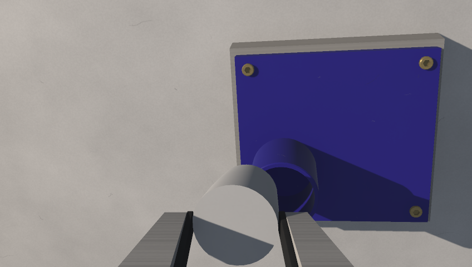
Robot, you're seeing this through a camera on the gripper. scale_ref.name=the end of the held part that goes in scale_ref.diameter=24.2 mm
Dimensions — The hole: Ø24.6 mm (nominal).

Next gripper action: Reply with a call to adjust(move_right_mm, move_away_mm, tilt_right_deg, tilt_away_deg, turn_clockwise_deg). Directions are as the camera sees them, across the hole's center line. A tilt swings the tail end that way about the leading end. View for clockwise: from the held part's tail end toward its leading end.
adjust(12.7, 3.8, 2, 4, 0)
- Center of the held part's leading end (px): x=247, y=193
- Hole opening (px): x=281, y=197
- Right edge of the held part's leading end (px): x=276, y=199
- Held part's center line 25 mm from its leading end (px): x=235, y=223
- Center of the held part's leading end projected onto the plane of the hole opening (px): x=250, y=182
